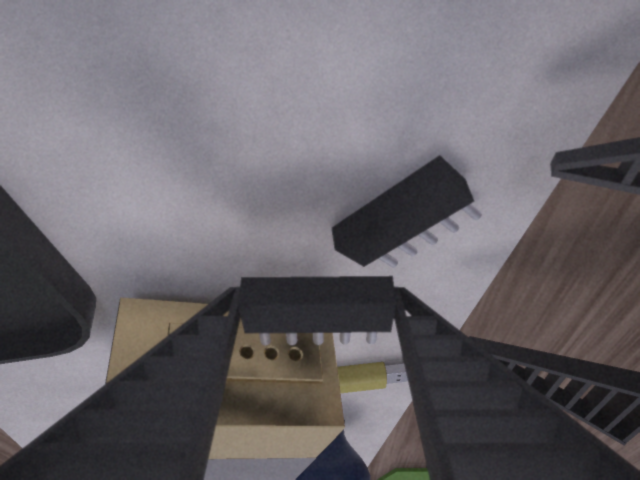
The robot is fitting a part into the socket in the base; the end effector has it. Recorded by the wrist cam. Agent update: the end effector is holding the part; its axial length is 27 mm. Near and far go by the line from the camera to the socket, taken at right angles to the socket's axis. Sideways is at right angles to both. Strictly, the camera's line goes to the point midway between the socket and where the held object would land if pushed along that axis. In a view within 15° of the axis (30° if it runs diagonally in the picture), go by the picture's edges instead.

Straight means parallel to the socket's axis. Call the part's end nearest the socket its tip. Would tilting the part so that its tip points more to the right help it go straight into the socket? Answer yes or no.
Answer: no

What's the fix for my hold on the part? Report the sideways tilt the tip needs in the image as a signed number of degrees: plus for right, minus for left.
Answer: -17°

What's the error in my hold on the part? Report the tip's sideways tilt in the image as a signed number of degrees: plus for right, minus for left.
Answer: 17°

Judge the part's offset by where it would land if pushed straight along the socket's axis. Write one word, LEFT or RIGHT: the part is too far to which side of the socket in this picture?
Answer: RIGHT

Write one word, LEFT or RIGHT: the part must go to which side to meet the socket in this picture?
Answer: LEFT

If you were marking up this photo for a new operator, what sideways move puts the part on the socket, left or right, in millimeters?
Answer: Left, 18 mm

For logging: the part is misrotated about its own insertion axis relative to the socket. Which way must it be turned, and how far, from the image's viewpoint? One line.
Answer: counterclockwise 6 degrees
